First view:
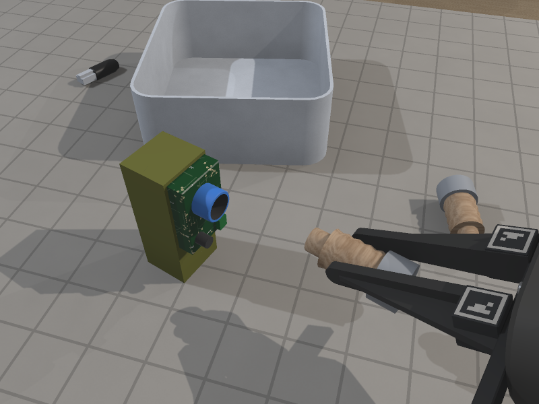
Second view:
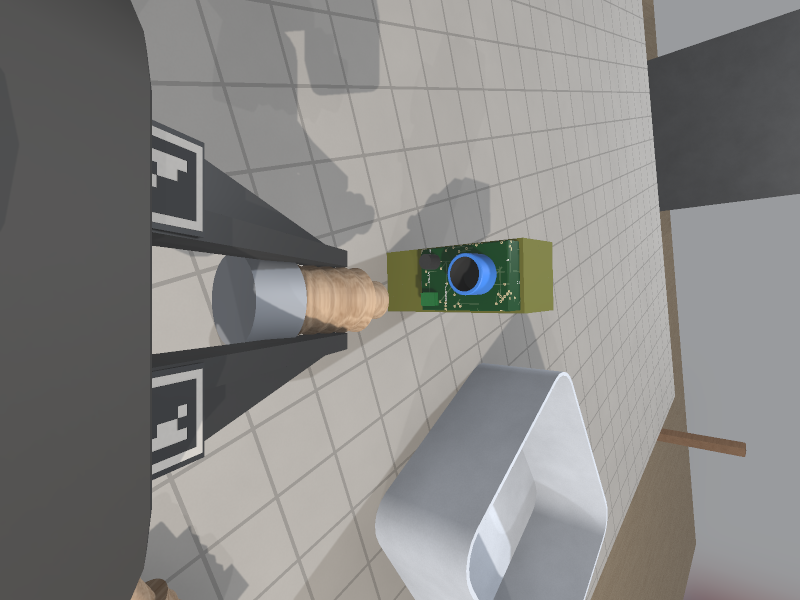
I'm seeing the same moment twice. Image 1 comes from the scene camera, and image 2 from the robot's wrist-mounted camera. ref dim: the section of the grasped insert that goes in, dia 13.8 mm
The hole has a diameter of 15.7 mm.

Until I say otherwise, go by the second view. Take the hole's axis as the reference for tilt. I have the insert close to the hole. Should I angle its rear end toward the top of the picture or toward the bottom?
Bottom
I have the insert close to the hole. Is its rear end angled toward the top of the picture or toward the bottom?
Top
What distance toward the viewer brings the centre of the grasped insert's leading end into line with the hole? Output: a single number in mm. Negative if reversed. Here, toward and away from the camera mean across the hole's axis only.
2.7
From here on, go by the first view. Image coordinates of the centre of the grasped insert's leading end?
(311, 238)
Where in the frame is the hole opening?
(219, 207)
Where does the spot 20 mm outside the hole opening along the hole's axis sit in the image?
(249, 221)
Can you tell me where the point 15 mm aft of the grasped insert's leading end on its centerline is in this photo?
(335, 251)
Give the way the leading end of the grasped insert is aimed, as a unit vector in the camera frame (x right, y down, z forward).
[-0.82, -0.42, 0.39]
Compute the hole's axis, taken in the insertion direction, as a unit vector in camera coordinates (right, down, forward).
[-0.84, -0.39, 0.38]
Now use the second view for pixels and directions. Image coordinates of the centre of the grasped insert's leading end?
(376, 300)
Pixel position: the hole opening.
(464, 274)
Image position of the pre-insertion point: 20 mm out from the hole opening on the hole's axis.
(436, 273)
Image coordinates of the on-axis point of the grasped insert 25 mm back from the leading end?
(320, 300)
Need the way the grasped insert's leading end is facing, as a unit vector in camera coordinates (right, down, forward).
[0.69, 0.00, 0.73]
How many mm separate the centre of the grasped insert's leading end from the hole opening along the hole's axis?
52.4 mm
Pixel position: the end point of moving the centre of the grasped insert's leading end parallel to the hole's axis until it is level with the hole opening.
(459, 296)
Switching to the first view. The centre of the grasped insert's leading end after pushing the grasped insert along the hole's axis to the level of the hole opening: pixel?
(230, 199)
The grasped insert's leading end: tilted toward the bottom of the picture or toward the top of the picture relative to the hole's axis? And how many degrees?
2° up
